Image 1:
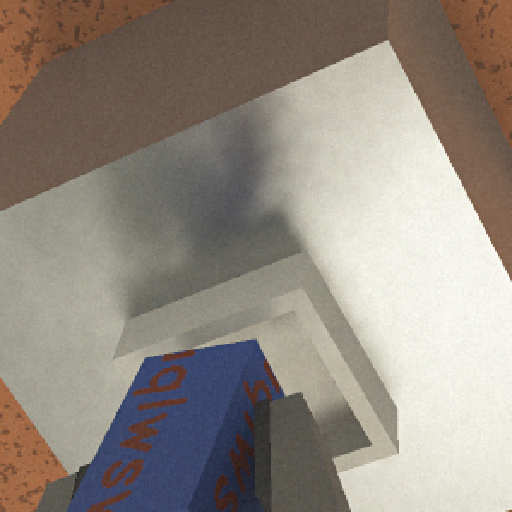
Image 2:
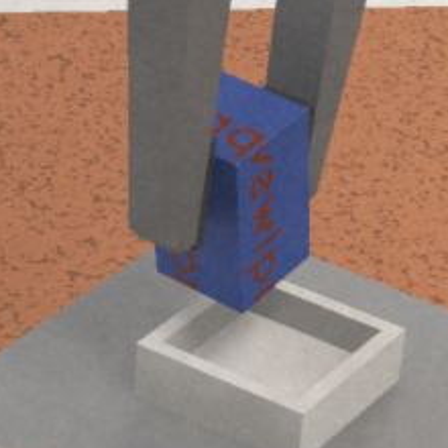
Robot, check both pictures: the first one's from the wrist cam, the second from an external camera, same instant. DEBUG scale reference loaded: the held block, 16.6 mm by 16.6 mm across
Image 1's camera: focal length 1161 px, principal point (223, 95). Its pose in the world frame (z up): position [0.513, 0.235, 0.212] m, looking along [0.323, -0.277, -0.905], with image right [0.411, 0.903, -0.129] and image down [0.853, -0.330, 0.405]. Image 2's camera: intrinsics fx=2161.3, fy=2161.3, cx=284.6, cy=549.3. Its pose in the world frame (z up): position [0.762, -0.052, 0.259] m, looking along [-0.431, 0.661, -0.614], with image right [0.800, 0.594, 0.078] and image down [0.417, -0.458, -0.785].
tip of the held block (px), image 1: (225, 396)
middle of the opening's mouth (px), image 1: (255, 406)
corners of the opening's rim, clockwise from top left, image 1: (138, 368), (293, 310), (372, 445), (220, 495)
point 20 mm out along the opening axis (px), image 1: (238, 511)
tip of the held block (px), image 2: (233, 264)
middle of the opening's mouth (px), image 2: (272, 336)
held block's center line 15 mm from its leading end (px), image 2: (230, 185)
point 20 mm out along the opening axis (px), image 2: (283, 221)
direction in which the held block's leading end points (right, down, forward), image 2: [0.02, 0.67, 0.74]
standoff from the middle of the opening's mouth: 8.7 mm
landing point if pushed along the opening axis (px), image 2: (229, 312)
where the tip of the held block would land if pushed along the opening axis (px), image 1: (234, 356)

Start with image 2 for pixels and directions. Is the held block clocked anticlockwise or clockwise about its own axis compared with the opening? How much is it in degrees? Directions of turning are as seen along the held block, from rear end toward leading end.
4° clockwise

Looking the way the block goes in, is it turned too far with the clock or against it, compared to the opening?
With it

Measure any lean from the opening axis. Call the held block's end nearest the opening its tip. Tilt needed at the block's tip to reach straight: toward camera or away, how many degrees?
Toward, 10°

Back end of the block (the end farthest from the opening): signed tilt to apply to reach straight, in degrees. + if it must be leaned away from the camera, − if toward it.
10°

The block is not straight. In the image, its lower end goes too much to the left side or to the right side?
right

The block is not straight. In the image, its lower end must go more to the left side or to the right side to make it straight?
left

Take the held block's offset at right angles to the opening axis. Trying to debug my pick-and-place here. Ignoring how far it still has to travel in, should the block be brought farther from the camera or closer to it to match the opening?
Closer

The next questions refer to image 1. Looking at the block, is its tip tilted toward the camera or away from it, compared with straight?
toward

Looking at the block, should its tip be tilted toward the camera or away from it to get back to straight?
away
